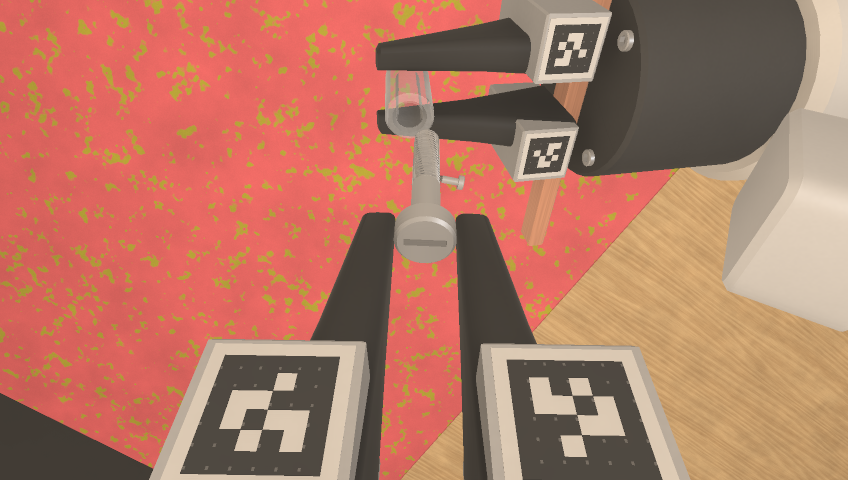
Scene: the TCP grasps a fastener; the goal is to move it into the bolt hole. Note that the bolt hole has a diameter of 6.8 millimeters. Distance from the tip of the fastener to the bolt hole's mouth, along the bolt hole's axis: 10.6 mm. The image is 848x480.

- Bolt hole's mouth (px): [409, 117]
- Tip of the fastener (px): [426, 140]
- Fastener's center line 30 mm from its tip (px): [425, 221]
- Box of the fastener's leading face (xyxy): [414, 129, 438, 150]
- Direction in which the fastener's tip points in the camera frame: [0.01, -0.67, 0.74]
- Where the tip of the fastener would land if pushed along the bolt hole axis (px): [424, 118]
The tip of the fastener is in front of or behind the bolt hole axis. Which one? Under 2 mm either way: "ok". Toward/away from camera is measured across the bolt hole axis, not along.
ok
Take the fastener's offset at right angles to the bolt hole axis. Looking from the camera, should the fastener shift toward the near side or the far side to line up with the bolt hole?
Near side
